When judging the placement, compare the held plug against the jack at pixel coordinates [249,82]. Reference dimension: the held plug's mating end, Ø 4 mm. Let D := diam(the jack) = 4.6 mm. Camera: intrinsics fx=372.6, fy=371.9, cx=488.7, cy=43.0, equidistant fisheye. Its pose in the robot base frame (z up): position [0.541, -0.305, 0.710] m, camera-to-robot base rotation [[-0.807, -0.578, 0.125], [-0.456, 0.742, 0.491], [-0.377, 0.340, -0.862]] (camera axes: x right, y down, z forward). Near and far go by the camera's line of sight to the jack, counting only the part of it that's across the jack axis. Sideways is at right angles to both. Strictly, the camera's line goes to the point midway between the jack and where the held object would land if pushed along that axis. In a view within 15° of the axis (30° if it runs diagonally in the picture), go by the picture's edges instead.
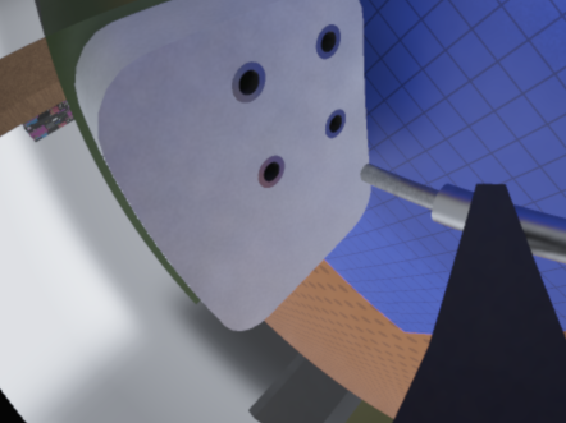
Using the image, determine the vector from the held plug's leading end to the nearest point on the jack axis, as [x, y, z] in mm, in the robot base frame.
[7.9, -20.3, 12.7]

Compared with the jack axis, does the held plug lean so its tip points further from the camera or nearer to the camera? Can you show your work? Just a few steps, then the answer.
If it were straight, the held plug would be seen about 62° from end-on
It's seen about 57° from end-on
Its back end leans 62 - 57 = 5° nearer to the camera, so its tip points further from the camera
Final answer: further

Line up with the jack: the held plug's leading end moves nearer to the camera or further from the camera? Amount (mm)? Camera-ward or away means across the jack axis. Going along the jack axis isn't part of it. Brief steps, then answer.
Tip at (364, 171), jack at (249, 82)
Gap along the axis ≈ 14.5 mm
Pushed straight in, it lands at (313, 143)
Its miss has a component of 84.8 px further from the camera
Scale that way ≈ 3.39 px/mm
Offset = 84.8 / 3.39 = 25.0 mm
Final answer: 25.0 mm nearer

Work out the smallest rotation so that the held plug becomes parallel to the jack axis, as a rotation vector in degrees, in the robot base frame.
[0, 0, -6]

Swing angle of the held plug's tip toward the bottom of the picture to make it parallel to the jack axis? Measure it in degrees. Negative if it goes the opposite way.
-3

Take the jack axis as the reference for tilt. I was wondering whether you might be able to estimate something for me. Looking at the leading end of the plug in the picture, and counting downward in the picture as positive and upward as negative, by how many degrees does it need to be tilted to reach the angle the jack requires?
-3°

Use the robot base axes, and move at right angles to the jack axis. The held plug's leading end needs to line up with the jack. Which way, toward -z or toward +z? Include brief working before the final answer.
Move toward the bottom of the picture ≈ -3.6 mm, along [-0.23, 0.58, 0.78]
Move further from the camera ≈ -25.0 mm, along [-0.28, 0.73, -0.62]
z: -3.6 × 0.78 + -25.0 × -0.62 = 12.7 mm
Final answer: +z
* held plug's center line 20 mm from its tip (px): (451, 206)
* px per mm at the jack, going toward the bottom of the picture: 5.8
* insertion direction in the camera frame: [-0.92, -0.27, 0.29]
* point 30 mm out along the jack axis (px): (387, 158)
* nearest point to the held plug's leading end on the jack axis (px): (304, 115)
